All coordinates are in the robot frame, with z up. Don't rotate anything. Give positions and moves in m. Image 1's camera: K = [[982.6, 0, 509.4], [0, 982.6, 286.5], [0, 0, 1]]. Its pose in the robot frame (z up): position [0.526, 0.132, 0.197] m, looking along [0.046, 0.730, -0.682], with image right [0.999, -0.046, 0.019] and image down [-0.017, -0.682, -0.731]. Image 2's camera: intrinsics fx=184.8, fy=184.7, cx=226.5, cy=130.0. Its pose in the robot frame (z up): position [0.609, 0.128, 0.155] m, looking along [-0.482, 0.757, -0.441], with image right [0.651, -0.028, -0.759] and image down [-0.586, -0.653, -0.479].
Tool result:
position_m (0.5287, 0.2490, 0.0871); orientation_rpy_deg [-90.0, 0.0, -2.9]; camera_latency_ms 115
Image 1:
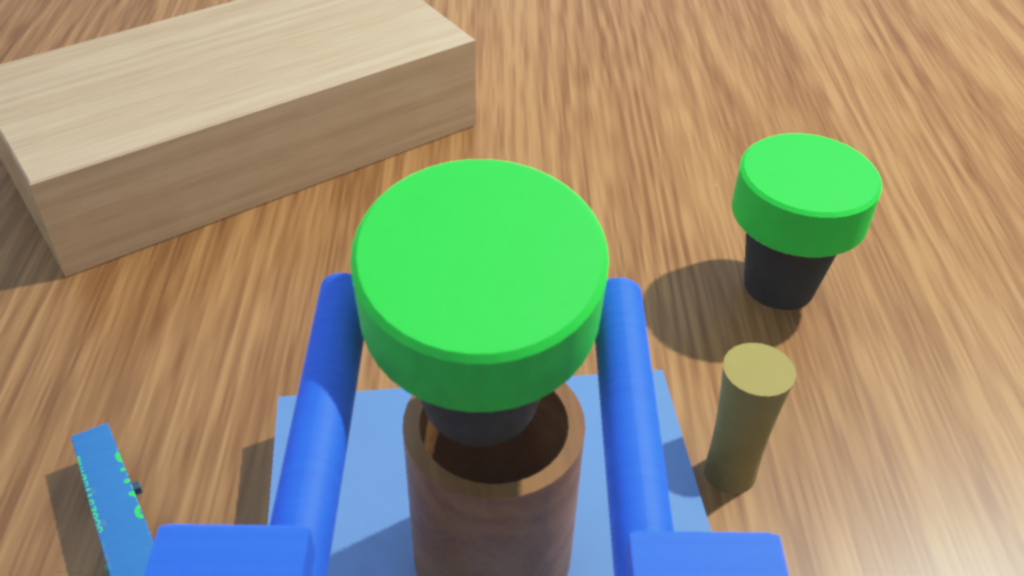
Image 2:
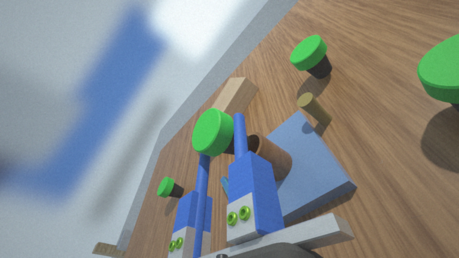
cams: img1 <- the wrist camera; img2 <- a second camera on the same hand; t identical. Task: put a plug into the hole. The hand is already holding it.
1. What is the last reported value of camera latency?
115 ms
